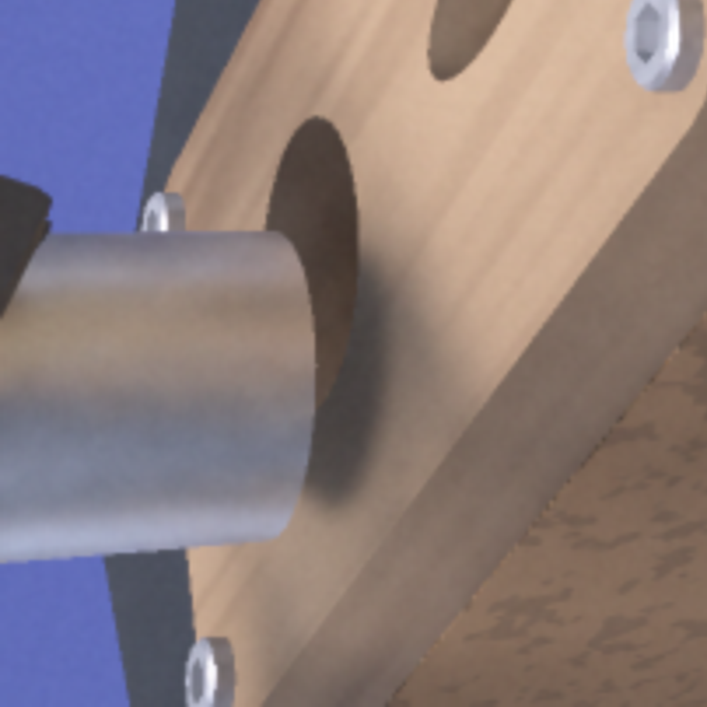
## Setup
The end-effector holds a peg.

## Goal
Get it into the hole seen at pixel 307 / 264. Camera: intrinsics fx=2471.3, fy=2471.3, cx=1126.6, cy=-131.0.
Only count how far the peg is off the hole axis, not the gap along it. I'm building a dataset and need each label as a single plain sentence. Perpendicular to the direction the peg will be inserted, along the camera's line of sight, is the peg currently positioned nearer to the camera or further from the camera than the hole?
It is positioned nearer to the camera.
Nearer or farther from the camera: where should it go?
farther
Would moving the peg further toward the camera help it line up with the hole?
No
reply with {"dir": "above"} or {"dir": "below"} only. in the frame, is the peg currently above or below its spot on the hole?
{"dir": "below"}
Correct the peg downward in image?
No
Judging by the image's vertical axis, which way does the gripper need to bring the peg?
Up
